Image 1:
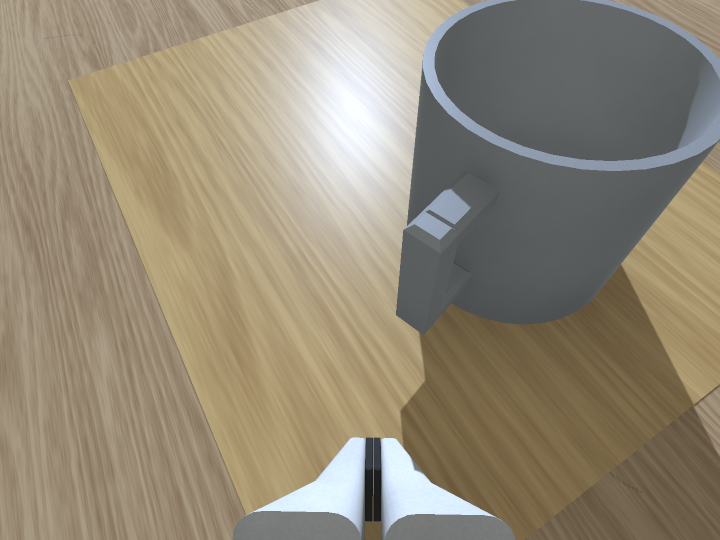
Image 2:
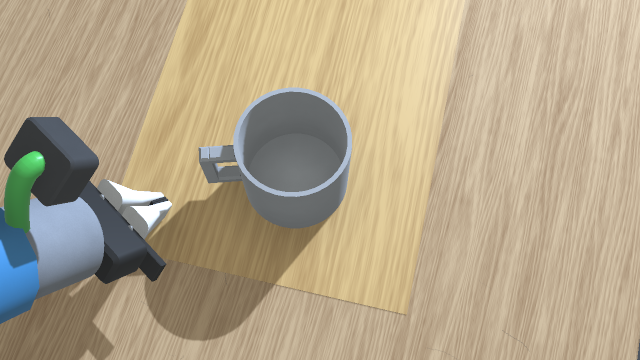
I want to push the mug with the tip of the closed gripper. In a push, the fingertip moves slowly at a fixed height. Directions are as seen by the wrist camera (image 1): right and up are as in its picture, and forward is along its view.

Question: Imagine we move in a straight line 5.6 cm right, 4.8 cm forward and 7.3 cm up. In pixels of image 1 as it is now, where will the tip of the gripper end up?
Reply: (502, 240)

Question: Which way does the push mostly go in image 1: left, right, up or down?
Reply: up

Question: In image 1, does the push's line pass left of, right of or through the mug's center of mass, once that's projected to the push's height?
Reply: Through it

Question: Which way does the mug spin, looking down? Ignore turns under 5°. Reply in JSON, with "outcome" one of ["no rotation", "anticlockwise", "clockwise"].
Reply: {"outcome": "no rotation"}

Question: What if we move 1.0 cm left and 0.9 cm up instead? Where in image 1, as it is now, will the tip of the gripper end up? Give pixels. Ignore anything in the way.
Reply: (341, 432)
